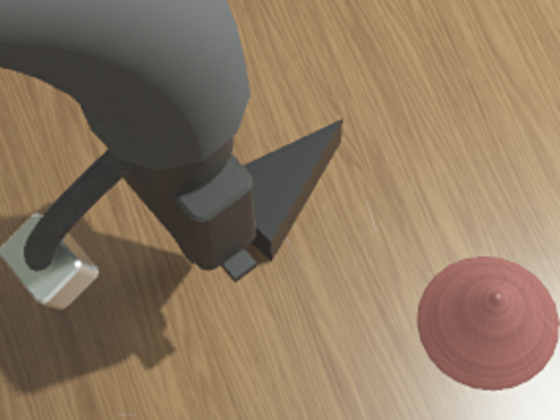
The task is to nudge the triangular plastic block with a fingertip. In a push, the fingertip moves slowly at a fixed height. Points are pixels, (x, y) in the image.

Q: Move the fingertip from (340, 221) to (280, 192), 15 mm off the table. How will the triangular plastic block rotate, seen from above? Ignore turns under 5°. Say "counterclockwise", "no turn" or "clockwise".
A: no turn
